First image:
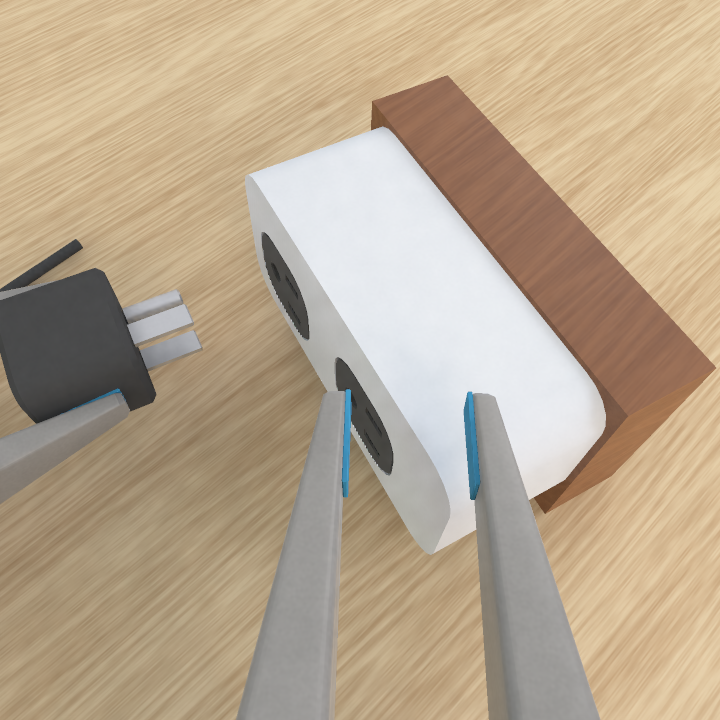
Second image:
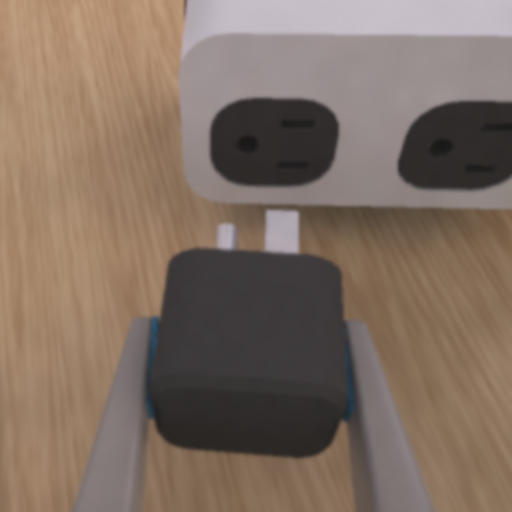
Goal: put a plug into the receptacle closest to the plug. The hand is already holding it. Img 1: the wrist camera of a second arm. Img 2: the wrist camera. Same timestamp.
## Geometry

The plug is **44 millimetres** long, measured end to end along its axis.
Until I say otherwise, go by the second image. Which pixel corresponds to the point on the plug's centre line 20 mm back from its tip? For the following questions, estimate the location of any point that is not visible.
x=250, y=309

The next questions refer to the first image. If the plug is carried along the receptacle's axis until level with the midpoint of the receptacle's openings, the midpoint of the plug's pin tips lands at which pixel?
x=278, y=276

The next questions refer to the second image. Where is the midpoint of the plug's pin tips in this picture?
x=254, y=231

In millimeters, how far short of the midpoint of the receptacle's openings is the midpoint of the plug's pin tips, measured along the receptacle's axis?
27 mm

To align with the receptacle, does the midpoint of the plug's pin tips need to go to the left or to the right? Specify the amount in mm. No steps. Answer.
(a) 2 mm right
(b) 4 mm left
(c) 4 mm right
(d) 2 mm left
c

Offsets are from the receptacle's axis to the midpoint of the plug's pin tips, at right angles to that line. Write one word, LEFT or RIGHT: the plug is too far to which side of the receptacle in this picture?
LEFT

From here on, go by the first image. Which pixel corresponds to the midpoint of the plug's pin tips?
x=188, y=312

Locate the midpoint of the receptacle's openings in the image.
x=284, y=287

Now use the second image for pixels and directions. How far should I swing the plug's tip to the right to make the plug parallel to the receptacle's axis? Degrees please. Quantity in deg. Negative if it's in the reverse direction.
-2.2

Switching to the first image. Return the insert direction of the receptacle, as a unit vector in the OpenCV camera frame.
[0.88, -0.40, 0.26]

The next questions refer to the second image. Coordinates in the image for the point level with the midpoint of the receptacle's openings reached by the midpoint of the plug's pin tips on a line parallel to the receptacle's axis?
x=255, y=145

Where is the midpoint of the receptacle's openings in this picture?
x=273, y=145

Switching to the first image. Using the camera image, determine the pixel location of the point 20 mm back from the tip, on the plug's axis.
x=115, y=340

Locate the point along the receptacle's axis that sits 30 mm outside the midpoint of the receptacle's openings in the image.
x=182, y=329

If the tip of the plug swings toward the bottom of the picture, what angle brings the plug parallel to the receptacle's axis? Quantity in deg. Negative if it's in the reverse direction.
-1.7
